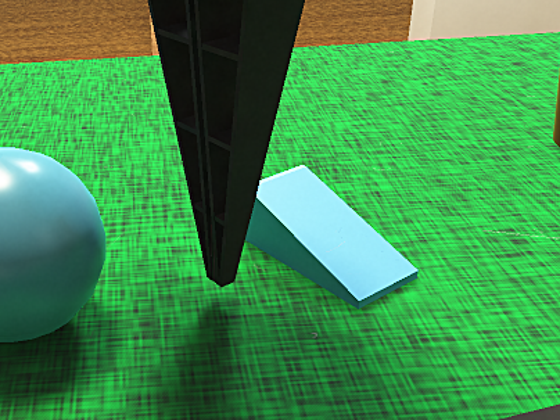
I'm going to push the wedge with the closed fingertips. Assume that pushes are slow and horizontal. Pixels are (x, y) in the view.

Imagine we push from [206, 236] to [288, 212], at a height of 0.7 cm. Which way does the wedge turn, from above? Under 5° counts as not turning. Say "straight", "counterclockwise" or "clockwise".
clockwise
